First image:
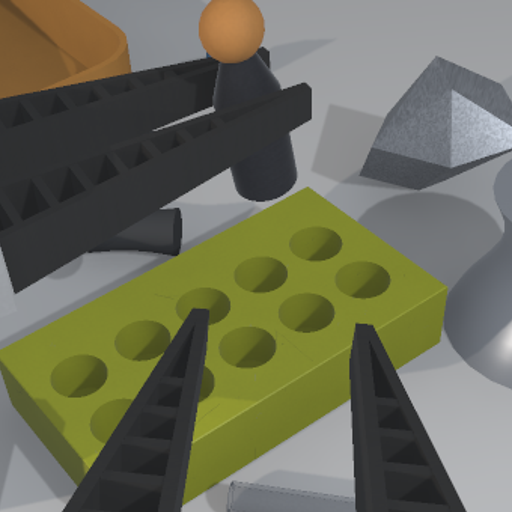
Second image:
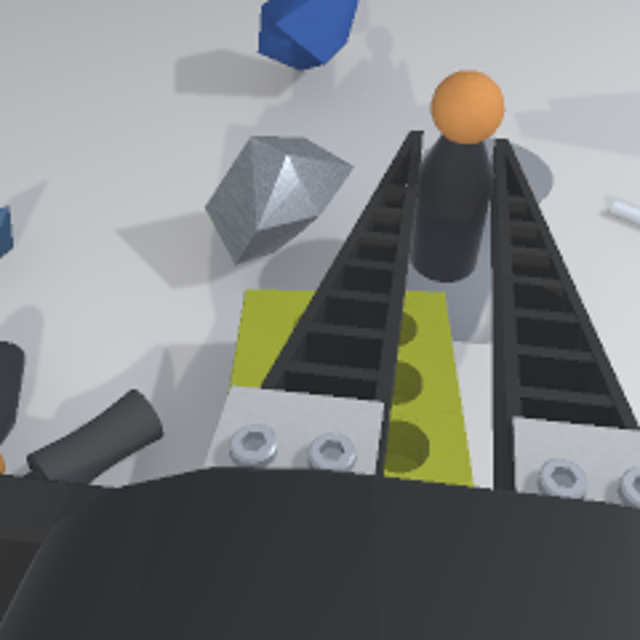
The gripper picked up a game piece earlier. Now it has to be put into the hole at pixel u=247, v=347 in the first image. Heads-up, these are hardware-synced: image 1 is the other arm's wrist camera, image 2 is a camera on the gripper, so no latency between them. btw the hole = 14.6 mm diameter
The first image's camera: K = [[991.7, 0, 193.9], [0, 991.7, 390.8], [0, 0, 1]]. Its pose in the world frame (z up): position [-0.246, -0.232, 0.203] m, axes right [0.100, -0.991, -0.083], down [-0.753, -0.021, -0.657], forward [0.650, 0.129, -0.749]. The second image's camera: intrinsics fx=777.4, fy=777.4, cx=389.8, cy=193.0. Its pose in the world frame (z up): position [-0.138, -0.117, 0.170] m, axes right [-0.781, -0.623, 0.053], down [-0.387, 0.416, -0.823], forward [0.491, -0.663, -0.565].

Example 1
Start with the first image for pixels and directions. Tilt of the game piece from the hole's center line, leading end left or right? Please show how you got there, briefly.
Leading end at (266, 180)
30 mm back along its center line: (239, 62)
If it were straight, that would be at (261, 49)
The difference has a component of 23.0 px left
At about 5.36 px/mm, that's 23.0 / 5.36 = 4.3 mm
Its top leans asin(4.3 / 30) = 8° that way, so its leading end points right
Final answer: right
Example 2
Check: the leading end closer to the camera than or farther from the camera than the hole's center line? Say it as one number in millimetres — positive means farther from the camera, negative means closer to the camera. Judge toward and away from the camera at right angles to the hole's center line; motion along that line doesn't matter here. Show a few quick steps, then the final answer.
The first image: leading end at (266, 180), hole at (247, 347)
The second image: leading end at (443, 257), hole at (398, 445)
Let g be the gap along the axis, d the offset away from the first image's camera, and s the offset to the right in the first image
s ≈ 6.2 mm
In the first image it looks 34.7 mm out along the axis: 0.69 g + 0.72 d - 0.01 s = 34.7
In the second image it looks 5.4 mm across the axis (right is positive): -0.88 d + 0.48 s = 5.4
Solving: g = 53.3 mm, d = -2.8 mm
Final answer: -2.8
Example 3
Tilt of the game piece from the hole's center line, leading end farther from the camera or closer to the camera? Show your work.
If it were straight, the game piece would be seen about 53° from end-on
It's seen about 48° from end-on
Its top leans 53 - 48 = 5° closer to the camera, so its leading end points farther from the camera
Final answer: farther
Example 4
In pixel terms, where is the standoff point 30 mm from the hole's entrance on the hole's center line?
(241, 257)
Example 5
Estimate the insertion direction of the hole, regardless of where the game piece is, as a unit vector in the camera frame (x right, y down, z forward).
[0.08, 0.66, 0.75]
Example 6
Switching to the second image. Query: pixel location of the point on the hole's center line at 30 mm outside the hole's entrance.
(406, 353)
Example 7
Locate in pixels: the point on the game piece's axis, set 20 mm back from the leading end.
(455, 184)
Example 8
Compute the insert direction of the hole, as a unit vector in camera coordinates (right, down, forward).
[-0.05, 0.82, 0.57]
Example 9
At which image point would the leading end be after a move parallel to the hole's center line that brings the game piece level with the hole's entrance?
(422, 433)
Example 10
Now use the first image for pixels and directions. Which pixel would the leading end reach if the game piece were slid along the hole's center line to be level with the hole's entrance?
(272, 353)
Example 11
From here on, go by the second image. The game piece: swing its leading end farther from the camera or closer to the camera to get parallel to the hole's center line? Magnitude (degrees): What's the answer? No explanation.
10° closer
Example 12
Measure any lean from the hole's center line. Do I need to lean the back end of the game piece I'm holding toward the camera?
No.
